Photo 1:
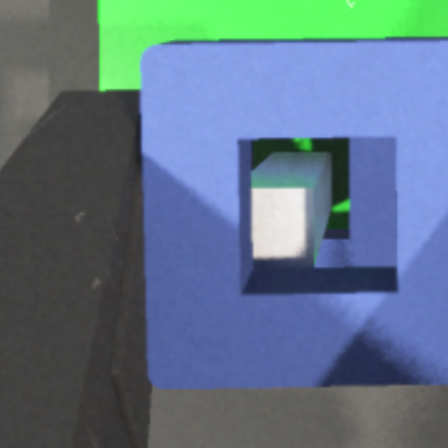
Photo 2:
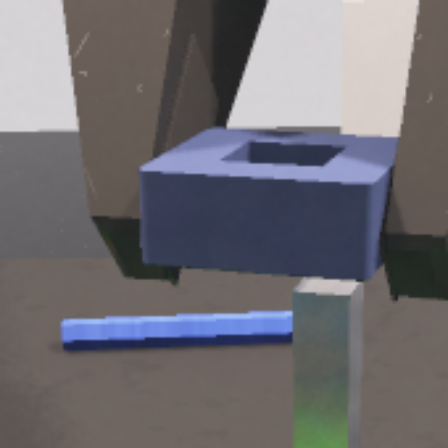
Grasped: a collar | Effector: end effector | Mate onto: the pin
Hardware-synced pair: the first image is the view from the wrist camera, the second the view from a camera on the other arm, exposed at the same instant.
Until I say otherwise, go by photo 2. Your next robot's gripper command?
Tilt the collar's rear end 3° to the near side, pivoting on its leading end. Move the collar 5.8 mm right and 2.2 mm to the far side. Then guide it straight on.
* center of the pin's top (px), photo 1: [273, 229]
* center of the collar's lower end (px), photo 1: [324, 196]
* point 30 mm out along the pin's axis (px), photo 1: [244, 276]
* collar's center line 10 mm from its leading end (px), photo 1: [318, 213]
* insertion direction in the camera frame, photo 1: [-0.03, -0.01, 1.00]
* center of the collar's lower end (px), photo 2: [283, 244]
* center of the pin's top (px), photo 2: [328, 284]
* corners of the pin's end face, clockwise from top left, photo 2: [307, 273], [363, 276], [349, 295], [292, 291]
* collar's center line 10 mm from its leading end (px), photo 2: [284, 164]
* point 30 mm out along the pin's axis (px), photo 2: [329, 40]
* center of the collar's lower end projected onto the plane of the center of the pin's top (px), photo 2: [283, 290]
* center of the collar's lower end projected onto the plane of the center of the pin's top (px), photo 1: [326, 190]
